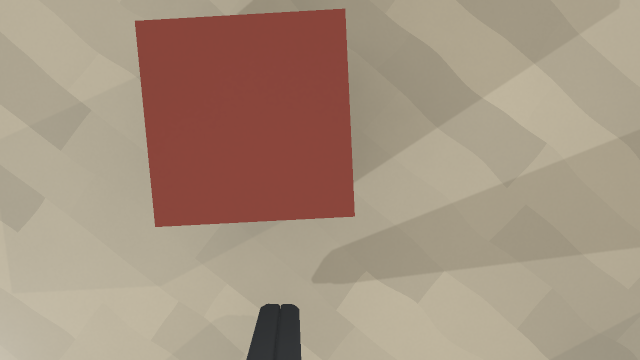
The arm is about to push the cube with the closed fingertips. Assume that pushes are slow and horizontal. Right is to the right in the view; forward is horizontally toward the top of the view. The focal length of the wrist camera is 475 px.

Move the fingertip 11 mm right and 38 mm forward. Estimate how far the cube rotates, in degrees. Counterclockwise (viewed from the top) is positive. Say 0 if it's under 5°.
16

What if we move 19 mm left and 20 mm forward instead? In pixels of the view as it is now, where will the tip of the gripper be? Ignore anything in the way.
(204, 234)
